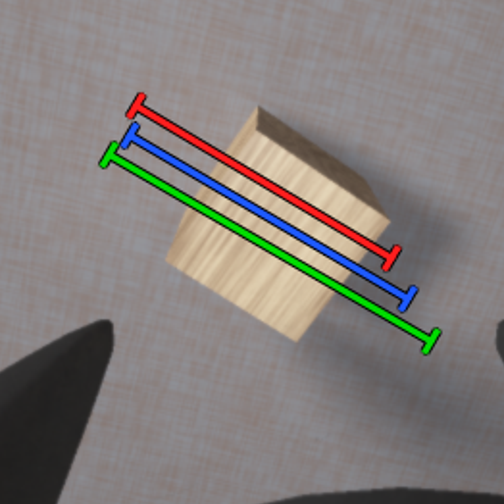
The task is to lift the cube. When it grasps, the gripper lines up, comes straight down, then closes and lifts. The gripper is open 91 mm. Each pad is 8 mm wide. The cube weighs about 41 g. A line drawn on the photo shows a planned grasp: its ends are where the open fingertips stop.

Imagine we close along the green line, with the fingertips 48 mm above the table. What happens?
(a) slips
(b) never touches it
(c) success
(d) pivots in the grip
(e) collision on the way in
b
